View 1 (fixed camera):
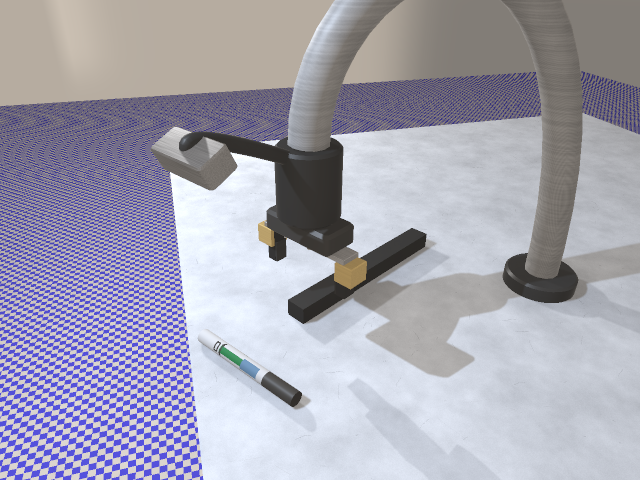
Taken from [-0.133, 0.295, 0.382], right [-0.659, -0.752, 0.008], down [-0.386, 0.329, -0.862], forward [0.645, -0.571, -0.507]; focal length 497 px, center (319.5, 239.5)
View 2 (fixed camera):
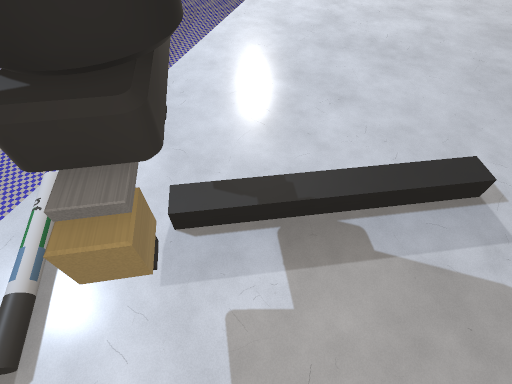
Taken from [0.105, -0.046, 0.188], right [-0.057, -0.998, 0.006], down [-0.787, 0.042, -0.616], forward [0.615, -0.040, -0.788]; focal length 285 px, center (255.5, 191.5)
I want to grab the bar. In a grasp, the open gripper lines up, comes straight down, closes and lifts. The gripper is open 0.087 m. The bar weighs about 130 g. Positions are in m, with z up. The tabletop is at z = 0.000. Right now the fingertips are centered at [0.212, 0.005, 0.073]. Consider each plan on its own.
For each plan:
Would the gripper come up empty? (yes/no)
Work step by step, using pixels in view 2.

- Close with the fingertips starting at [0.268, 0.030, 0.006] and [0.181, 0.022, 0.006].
Open fingertips: [154, 176] and [145, 275]
Their height above the table: 0.006 m
Way in: clear.
Between the pads: nothing. They close 0.009 m to the side of it.
Answer: yes

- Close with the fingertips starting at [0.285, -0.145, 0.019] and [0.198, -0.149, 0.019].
Open fingertips: [356, 144] and [397, 231]
Their height above the table: 0.019 m
Way in: clear.
The fingers overlap it by 0.003 m from their tips.
Width at the pads: 0.025 m
Once gripped, the pads press on it head-on.
Weight: about 130 g
Center of mass: [332, 191], 0.032 m horizontally from the middle of where it's gripped
The pads can hold that.
Answer: no

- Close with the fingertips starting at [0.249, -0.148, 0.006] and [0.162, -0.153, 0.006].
Open fingertips: [367, 185] and [414, 289]
Their height above the table: 0.006 m
Way in: a finger hits the bar at [364, 172].
Answer: yes

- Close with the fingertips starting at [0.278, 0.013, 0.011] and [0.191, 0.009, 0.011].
Open fingertips: [174, 163] and [165, 257]
Their height above the table: 0.011 m
Way in: clear.
The fingers overlap it by 0.011 m from their tips.
Width at the pads: 0.025 m
Once gripped, the pads press on it head-on.
Weight: about 130 g
Center of mass: [332, 191], 0.124 m horizontally from the middle of where it's gripped
The pads can hold that.
Answer: no

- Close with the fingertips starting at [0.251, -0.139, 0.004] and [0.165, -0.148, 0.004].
Open fingertips: [355, 185] and [404, 287]
Their height above the table: 0.004 m
Way in: a finger hits the bar at [352, 171].
Answer: yes
